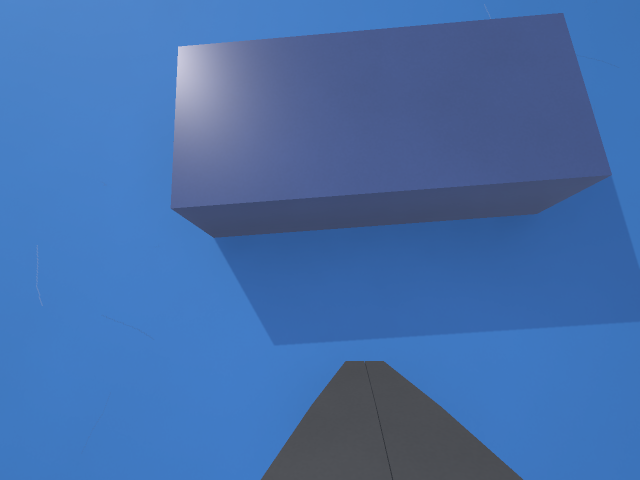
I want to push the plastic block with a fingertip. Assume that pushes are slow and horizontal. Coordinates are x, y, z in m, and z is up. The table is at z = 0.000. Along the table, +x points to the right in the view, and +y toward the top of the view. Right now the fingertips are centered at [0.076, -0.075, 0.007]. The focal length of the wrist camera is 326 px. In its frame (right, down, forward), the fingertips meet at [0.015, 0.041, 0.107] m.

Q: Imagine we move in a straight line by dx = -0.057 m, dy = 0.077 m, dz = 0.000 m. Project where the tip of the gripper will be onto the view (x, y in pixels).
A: [211, 155]

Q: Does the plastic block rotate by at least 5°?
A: Yes
